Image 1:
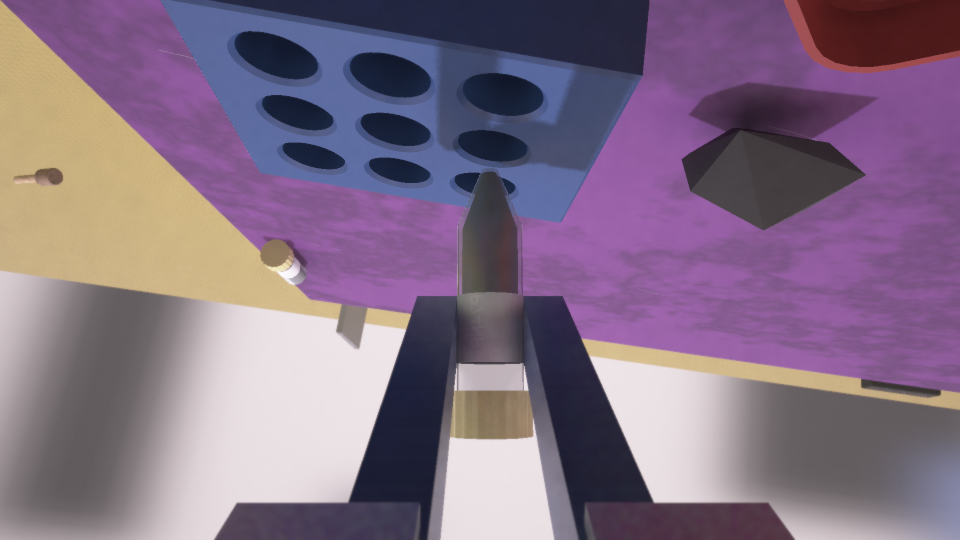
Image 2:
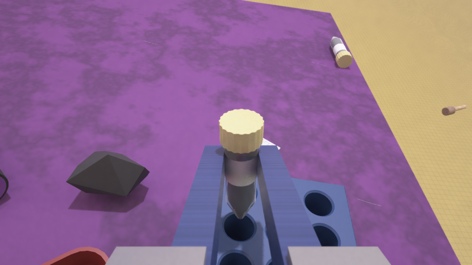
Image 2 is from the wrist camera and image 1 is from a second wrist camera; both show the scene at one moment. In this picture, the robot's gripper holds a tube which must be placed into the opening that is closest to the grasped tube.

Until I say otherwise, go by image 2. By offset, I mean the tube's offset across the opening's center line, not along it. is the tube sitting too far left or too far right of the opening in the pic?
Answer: too far left
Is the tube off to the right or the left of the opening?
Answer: It's off to the left.
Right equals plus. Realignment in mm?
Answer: 1.0 mm
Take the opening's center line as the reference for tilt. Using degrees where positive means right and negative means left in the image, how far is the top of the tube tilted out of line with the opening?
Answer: -10°
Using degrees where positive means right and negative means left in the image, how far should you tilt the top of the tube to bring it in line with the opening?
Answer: 10°
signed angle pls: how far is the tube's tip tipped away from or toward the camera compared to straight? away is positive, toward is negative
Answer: -4°
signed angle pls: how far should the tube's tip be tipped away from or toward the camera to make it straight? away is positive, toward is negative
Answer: +4°
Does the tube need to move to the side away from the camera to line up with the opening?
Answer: No
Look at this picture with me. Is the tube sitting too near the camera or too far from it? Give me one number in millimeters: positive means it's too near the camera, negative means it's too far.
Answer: -3.5 mm
